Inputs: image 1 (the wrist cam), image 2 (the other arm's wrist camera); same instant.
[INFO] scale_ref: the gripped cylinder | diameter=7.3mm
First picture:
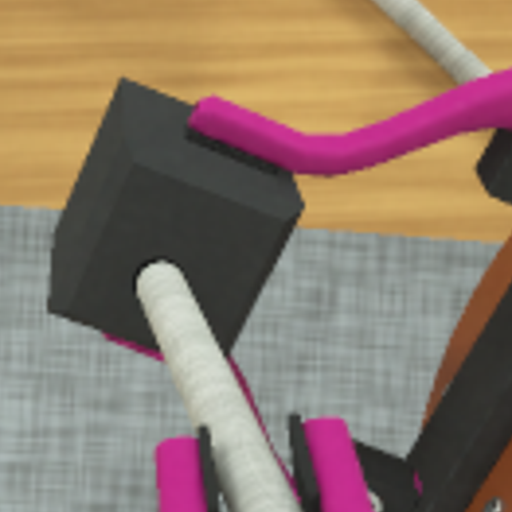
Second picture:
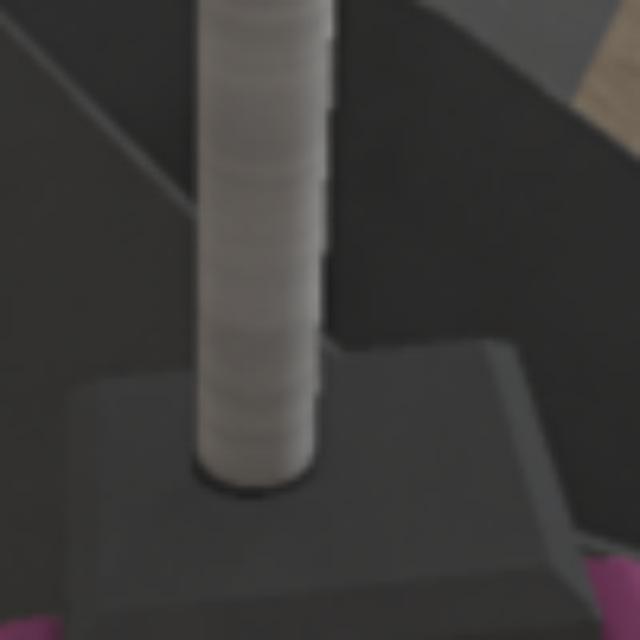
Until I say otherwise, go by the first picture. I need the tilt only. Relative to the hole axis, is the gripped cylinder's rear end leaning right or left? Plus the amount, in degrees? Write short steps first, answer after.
Leading end at (159, 283)
50 mm back along its center line: (237, 451)
If it were straight, that would be at (178, 470)
The difference has a component of 60.7 px right
At about 8.7 px/mm, that's 60.7 / 8.7 = 7.0 mm
Its rear end leans asin(7.0 / 50) = 8° that way, so its leading end points left
=> Right, 8°
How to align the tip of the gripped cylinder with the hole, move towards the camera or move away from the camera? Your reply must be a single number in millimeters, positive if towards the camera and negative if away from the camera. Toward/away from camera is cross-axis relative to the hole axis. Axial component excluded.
0.0
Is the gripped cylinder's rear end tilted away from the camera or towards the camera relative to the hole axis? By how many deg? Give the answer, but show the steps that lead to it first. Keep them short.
If it were straight, the gripped cylinder would be seen about 26° from end-on
It's seen about 25° from end-on
Its rear end leans 26 - 25 = 1° towards the camera, so its leading end points away from the camera
=> Towards, 1°
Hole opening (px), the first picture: (159, 282)
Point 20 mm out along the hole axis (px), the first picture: (165, 344)
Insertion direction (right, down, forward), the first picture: [-0.03, -0.43, 0.90]
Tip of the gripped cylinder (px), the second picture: (254, 451)
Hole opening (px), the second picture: (254, 459)
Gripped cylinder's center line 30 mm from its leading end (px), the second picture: (264, 39)
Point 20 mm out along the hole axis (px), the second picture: (226, 181)
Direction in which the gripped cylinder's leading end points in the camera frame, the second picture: [0.01, 0.80, 0.60]
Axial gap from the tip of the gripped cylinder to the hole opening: 0.6 mm
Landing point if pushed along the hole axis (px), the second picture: (255, 459)
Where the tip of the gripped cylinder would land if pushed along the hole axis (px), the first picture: (159, 281)
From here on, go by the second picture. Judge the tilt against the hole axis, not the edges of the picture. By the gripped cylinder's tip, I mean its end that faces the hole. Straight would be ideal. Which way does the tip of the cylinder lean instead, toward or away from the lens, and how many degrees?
Away from the lens, 6°
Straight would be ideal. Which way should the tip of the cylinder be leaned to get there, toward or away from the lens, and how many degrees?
Toward the lens, 6°
